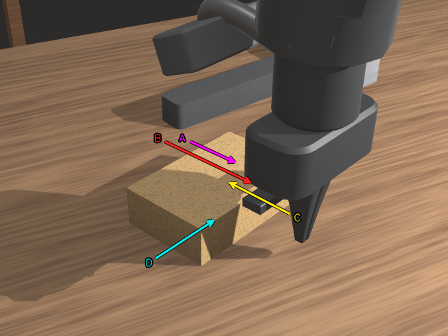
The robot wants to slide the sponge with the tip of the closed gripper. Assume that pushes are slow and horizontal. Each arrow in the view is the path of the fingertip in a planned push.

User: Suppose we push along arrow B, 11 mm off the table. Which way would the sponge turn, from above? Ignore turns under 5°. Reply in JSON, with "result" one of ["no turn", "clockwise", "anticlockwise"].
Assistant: {"result": "clockwise"}
